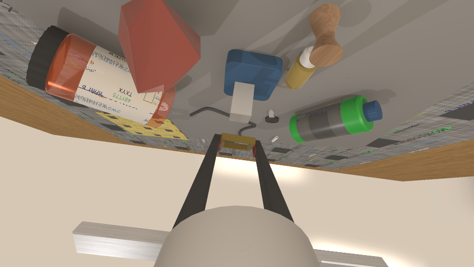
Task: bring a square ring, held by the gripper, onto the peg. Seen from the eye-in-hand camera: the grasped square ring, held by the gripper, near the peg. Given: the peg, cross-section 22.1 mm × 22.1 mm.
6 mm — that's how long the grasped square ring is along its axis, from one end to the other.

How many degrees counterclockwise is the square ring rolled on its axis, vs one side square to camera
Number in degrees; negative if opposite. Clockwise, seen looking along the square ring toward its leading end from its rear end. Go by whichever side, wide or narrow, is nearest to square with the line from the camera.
-4
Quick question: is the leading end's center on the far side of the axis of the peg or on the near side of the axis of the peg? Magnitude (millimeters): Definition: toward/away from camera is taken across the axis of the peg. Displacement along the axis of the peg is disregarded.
Unclear from this view: probably between 4.0 mm to the near side and 8.0 mm to the far side. A closer look or another angle would help.
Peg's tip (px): (239, 118)
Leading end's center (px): (237, 140)
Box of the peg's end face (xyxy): [229, 112, 251, 123]
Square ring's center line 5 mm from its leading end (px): (236, 144)
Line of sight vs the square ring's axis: 73 deg
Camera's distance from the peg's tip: 20.3 cm
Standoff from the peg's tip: 24.9 mm
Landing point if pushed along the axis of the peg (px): (240, 118)
